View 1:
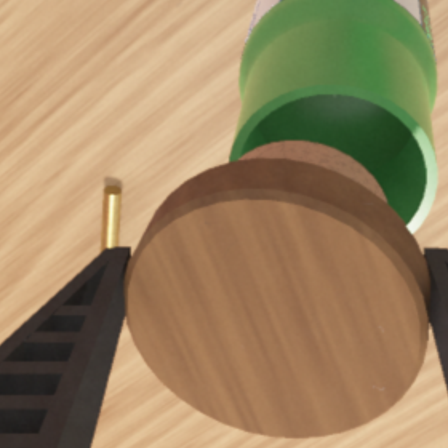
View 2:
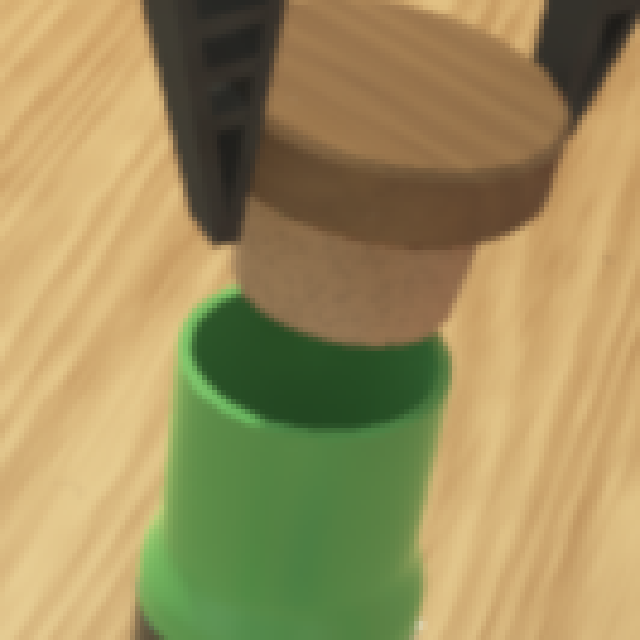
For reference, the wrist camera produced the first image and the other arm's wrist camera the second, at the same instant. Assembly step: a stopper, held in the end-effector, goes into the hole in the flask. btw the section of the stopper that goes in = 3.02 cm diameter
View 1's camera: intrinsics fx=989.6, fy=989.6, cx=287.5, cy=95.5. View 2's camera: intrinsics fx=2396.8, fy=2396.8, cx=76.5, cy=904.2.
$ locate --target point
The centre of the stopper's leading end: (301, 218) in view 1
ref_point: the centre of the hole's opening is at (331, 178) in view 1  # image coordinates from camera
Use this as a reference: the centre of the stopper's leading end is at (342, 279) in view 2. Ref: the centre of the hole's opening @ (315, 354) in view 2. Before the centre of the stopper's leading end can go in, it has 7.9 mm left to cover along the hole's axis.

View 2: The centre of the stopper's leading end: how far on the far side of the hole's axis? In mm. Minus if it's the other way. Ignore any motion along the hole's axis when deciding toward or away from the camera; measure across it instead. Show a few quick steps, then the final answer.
View 2: leading end at (342, 279), hole at (315, 354)
View 1: leading end at (301, 218), hole at (331, 178)
Let g be the gap along the axis, d the offset away from view 2's camera, and s the offset to the right in view 2
s ≈ 1.9 mm
In view 2 it looks 9.3 mm out along the axis: 0.82 g + 0.57 d = 9.3
In view 1 it looks -4.4 mm across the axis (right is positive): -0.56 d - 0.83 s = -4.4
Solving: g = 7.8 mm, d = 5.0 mm
So: 5.0
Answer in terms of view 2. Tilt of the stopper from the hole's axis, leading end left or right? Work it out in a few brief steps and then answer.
Leading end at (342, 279)
20 mm back along its center line: (380, 131)
If it were straight, that would be at (365, 132)
The difference has a component of 15.0 px right
At about 8.55 px/mm, that's 15.0 / 8.55 = 1.8 mm
Its back end leans asin(1.8 / 20) = 5° that way, so its leading end points left
So: left
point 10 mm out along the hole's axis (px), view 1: (329, 212)
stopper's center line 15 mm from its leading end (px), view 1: (285, 275)
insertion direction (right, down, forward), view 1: [0.07, -0.45, 0.89]
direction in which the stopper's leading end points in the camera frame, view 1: [0.17, -0.44, 0.88]
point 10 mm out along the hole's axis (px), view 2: (325, 285)
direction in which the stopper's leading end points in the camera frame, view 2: [-0.15, 0.69, 0.71]
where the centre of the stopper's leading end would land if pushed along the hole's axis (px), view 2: (333, 333)
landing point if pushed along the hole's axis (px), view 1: (304, 192)
